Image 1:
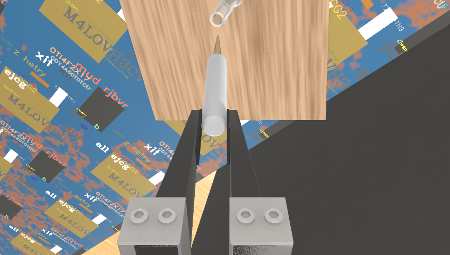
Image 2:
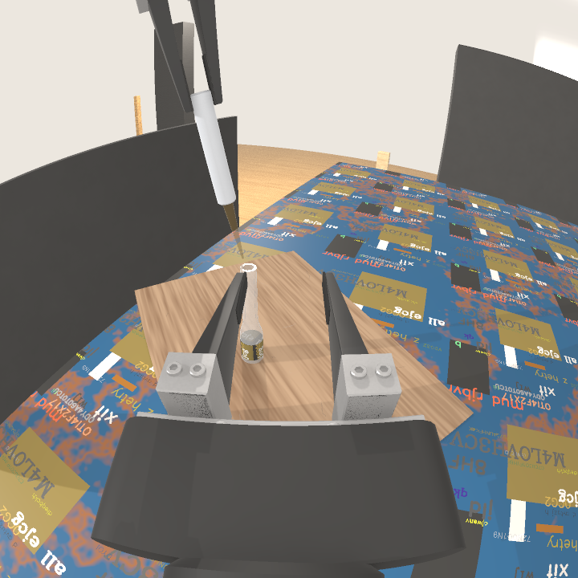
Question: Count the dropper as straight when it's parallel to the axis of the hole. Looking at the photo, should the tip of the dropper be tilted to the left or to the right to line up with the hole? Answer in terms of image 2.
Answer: To the left.
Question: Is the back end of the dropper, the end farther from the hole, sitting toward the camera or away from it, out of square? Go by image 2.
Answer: Toward the camera
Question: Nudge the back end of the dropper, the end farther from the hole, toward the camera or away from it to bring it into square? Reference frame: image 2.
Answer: Away from it
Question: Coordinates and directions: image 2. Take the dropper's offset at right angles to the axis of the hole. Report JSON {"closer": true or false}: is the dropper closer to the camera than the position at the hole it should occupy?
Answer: {"closer": false}
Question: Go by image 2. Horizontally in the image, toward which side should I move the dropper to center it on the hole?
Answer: The right.
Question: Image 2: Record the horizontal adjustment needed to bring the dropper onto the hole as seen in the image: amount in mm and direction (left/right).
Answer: 4 mm right
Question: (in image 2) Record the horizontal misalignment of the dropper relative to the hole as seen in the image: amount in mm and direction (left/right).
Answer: 4 mm left
